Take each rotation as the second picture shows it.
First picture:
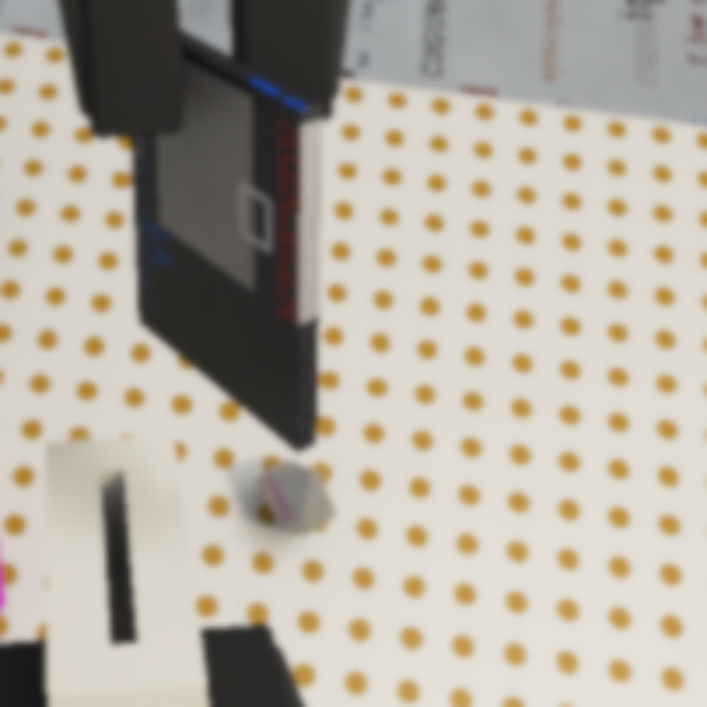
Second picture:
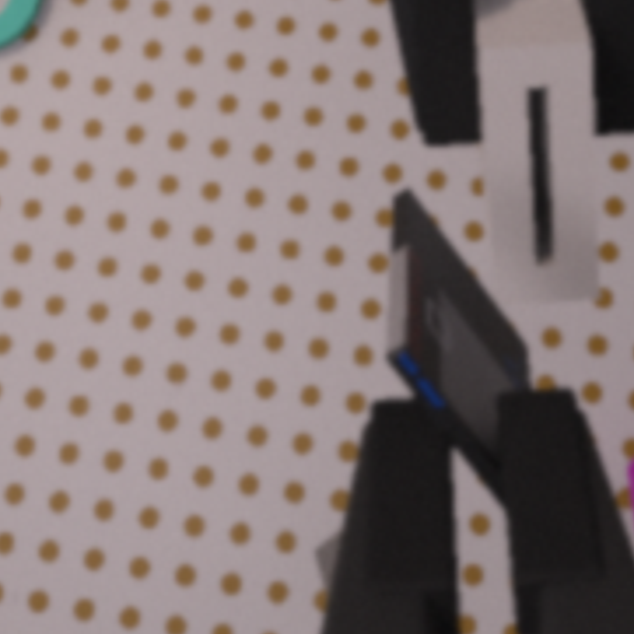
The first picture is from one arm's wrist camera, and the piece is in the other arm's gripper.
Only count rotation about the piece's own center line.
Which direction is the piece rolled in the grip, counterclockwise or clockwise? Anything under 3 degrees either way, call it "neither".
counterclockwise
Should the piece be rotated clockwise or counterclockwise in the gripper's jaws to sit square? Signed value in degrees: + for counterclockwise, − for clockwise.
-30.1
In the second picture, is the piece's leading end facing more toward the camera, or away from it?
away
